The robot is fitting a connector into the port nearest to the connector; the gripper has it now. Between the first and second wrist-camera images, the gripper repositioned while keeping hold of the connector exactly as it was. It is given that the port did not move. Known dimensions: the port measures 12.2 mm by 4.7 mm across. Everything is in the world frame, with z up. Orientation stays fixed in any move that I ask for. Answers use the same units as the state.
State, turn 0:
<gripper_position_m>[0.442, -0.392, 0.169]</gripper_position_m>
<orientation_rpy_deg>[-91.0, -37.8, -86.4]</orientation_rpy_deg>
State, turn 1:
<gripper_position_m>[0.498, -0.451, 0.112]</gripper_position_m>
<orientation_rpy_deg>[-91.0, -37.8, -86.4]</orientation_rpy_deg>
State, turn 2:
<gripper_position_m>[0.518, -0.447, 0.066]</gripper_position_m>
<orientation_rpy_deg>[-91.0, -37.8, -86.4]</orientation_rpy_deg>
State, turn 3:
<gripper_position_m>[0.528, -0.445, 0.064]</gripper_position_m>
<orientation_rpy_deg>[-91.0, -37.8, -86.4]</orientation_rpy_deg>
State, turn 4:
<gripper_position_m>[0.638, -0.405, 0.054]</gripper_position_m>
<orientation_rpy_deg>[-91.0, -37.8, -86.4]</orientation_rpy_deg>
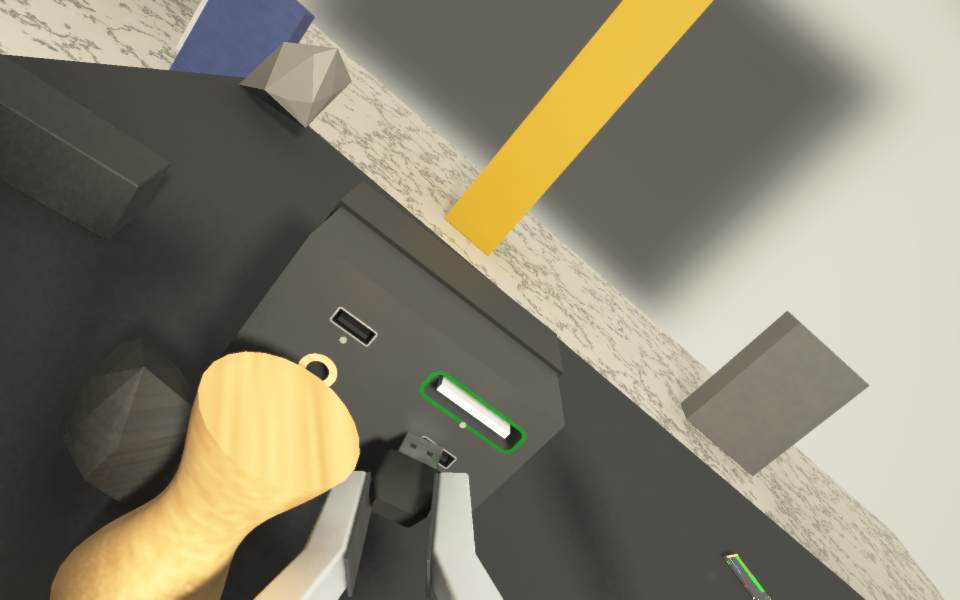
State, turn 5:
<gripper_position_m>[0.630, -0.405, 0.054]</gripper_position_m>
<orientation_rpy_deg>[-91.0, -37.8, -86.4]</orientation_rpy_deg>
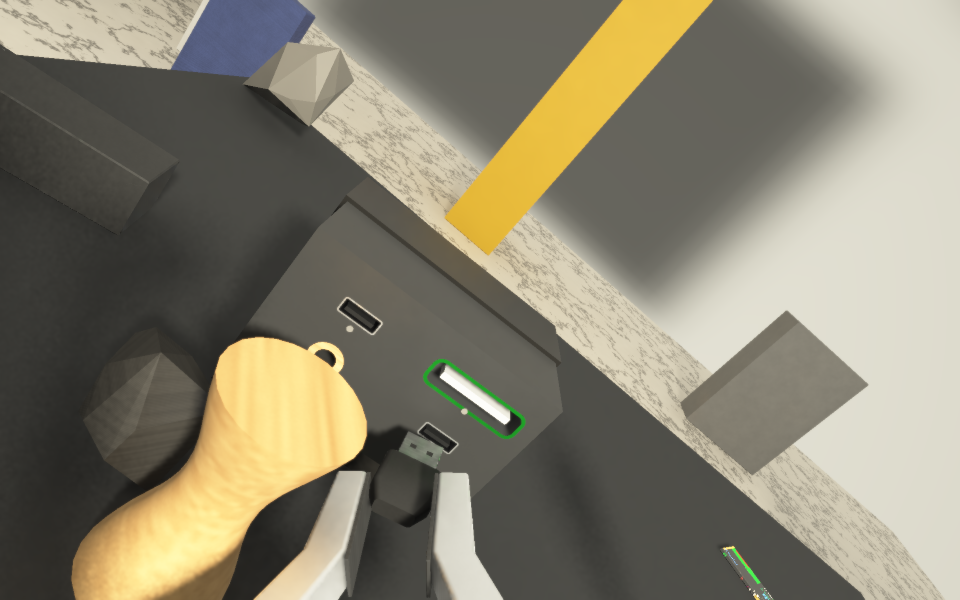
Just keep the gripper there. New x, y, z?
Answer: [0.630, -0.405, 0.054]
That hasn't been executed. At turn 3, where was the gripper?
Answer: [0.528, -0.445, 0.064]
